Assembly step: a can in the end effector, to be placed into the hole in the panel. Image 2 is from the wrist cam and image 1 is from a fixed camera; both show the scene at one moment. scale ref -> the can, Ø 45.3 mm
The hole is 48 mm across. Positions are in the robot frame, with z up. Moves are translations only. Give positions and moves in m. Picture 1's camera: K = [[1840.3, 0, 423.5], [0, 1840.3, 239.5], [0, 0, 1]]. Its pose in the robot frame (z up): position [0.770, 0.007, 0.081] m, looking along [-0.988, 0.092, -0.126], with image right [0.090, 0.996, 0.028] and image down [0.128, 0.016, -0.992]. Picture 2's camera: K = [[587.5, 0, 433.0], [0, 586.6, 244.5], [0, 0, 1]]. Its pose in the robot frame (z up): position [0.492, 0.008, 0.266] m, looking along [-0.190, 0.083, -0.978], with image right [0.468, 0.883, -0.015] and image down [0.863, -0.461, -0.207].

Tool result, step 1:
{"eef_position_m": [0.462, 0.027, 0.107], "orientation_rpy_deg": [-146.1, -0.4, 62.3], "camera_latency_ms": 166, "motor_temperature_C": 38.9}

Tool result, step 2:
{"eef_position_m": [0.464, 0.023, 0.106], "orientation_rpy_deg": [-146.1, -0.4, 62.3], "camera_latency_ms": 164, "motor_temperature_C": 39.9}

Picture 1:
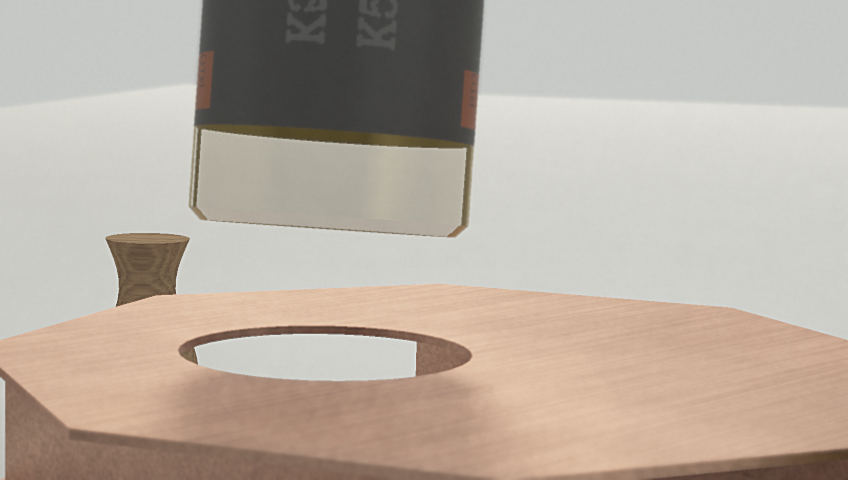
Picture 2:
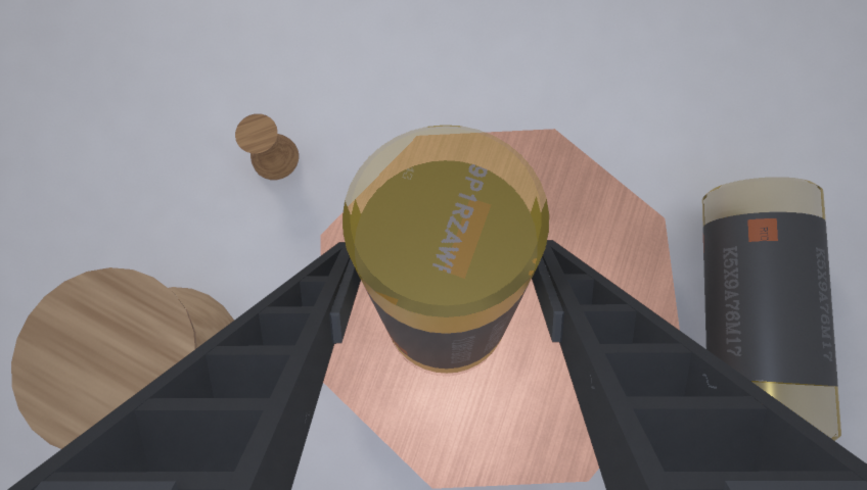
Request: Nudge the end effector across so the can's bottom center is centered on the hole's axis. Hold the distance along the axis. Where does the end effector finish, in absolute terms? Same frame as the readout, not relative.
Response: [0.463, 0.023, 0.106]
